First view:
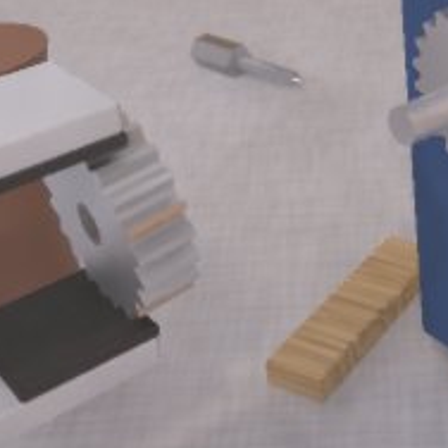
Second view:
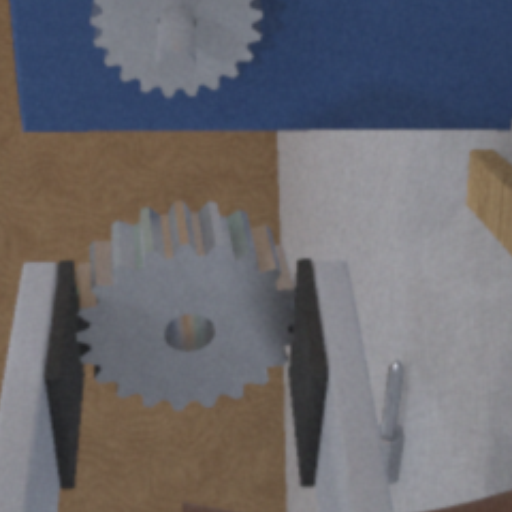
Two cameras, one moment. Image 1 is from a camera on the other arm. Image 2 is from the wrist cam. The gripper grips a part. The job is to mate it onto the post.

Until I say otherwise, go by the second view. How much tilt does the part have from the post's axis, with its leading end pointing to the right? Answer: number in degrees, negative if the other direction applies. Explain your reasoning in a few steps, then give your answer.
Leading end at (183, 288)
10 mm back along its center line: (189, 333)
If it were straight, that would be at (183, 333)
The difference has a component of 6.0 px to the right
At about 6.92 px/mm, that's 6.0 / 6.92 = 0.9 mm
Its back end leans asin(0.9 / 10) = 5° that way, so its leading end points to the left
=> -5
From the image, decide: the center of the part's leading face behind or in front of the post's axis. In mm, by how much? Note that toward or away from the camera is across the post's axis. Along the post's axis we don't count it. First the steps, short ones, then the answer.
The second view: leading end at (183, 288), post at (176, 68)
The first view: leading end at (143, 196), post at (401, 127)
Let g be the gap along the axis, d the offset away from the second view's camera, and s the offset to the right in the second view
s ≈ 1.3 mm
In the second view it looks 33.2 mm out along the axis: 0.49 g + 0.87 d - 0.01 s = 33.2
In the first view it looks 42.5 mm out along the axis: 0.82 g + 0.47 d + 0.32 s = 42.5
Solving: g = 43.5 mm, d = 13.7 mm
=> Behind, 13.7 mm
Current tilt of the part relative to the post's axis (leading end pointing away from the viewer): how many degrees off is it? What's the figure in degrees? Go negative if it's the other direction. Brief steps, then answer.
If it were straight, the part would be seen about 41° from end-on
It's seen about 41° from end-on
Its back end leans 41 - 41 = 0°
=> 0
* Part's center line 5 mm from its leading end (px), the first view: (116, 210)
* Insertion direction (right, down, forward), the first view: [0.79, -0.28, 0.55]
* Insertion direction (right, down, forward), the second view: [-0.03, -0.57, 0.82]
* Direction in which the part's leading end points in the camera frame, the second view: [-0.11, -0.57, 0.82]
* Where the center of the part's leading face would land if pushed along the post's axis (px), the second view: (182, 134)
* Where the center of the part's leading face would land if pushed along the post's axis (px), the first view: (350, 109)
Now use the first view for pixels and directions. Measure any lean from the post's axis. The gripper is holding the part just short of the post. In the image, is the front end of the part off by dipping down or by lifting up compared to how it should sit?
up
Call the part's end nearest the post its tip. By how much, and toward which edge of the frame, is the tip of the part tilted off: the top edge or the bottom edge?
4° toward the top edge
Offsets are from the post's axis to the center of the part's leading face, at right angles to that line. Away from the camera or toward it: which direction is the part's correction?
Toward the camera.
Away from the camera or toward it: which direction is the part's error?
Away from the camera.
